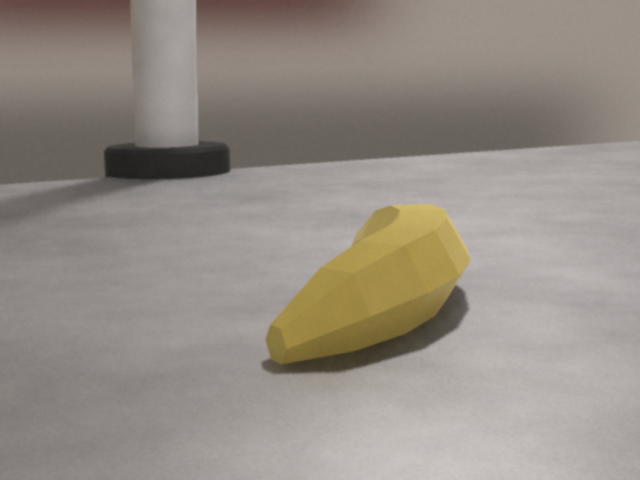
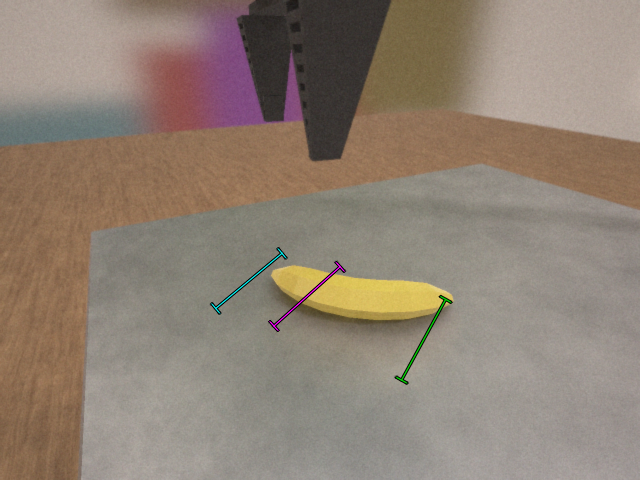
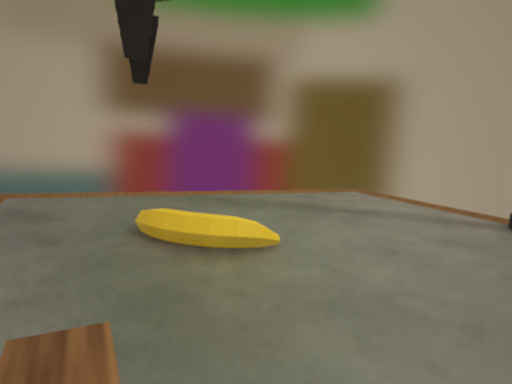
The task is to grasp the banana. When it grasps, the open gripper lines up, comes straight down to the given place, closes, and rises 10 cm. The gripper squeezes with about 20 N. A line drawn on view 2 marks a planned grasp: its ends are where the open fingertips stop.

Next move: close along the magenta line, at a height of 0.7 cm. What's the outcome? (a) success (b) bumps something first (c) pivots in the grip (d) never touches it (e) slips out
a
